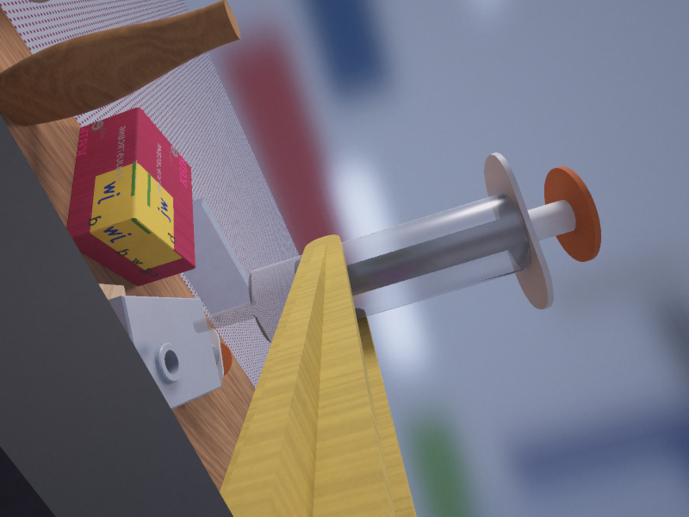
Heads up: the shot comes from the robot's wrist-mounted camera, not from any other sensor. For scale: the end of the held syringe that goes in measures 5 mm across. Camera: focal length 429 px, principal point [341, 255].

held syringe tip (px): [196, 326]
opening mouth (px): [171, 362]
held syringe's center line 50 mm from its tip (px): [355, 278]
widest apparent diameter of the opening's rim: 25 px
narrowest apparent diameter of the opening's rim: 13 px
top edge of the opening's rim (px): [168, 350]
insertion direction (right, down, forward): [-0.95, 0.29, 0.10]
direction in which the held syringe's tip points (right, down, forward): [-0.95, 0.29, 0.10]
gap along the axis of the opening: 9.7 mm
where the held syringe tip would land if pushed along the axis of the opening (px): [167, 335]
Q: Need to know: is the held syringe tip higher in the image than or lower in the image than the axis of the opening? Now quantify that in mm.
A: higher, 8.0 mm
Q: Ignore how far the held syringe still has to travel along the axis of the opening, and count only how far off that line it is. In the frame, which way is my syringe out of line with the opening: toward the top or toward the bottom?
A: top
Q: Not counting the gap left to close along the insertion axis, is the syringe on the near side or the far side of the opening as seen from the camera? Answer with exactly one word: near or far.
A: far
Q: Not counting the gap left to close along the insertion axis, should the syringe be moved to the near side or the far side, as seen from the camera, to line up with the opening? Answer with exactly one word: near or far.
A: near
